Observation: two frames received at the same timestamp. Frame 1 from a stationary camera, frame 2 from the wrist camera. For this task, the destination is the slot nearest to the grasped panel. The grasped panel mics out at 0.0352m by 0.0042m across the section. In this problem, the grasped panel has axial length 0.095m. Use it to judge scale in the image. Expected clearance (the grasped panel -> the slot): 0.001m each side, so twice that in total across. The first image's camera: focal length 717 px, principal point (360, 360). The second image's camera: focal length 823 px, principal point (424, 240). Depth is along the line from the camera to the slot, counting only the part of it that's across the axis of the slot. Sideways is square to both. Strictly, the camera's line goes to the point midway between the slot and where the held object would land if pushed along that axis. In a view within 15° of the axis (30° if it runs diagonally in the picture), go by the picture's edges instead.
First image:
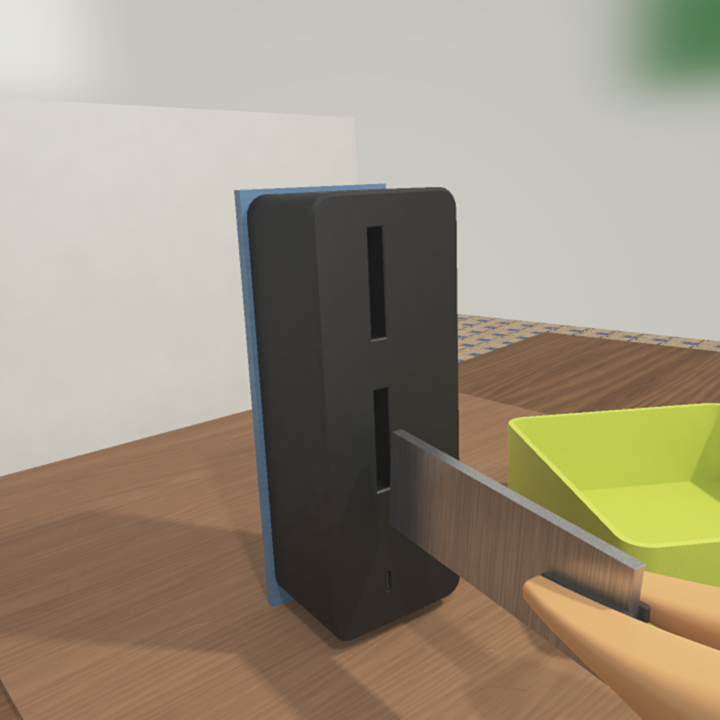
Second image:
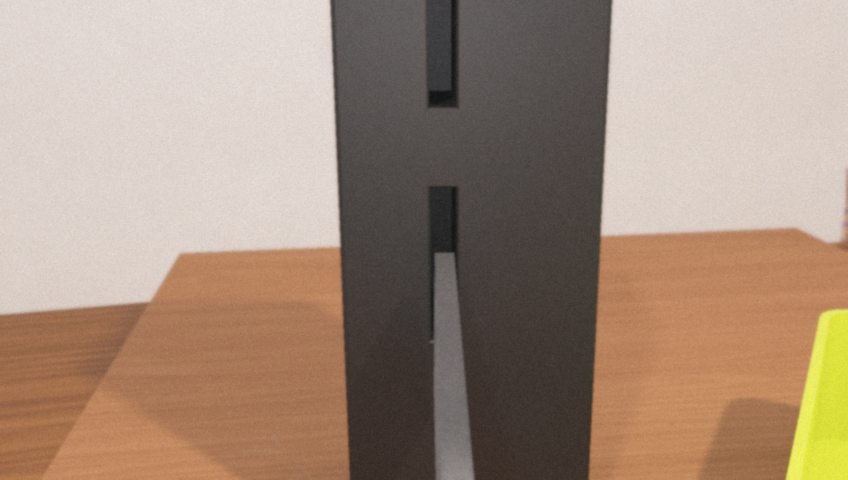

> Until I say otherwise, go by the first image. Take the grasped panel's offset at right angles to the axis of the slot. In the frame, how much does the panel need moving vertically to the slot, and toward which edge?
10 mm, toward the top edge

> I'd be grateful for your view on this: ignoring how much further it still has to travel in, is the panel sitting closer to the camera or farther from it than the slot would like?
farther

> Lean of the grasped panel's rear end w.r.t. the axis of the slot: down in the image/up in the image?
Down

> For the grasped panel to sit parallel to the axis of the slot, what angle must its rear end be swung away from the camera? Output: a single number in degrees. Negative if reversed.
-2.9
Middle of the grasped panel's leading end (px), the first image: (394, 477)
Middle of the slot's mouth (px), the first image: (383, 440)
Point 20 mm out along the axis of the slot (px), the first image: (419, 456)
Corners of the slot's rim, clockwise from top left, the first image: (374, 391), (388, 387), (392, 487), (378, 492)
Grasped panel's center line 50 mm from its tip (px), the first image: (497, 543)
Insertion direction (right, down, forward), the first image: [-0.56, -0.17, 0.81]
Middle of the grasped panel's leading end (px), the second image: (443, 323)
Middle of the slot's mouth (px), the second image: (443, 266)
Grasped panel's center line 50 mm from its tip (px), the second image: (450, 457)
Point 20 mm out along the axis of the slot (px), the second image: (445, 296)
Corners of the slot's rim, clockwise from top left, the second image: (429, 188), (456, 188), (456, 340), (431, 341)
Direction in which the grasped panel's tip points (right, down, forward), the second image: [0.00, -0.37, 0.93]
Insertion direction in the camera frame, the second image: [0.00, -0.28, 0.96]
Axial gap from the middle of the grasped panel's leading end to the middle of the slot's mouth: 6 mm
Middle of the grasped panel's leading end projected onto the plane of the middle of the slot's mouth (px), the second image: (443, 313)
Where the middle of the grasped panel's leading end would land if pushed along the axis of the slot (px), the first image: (384, 471)
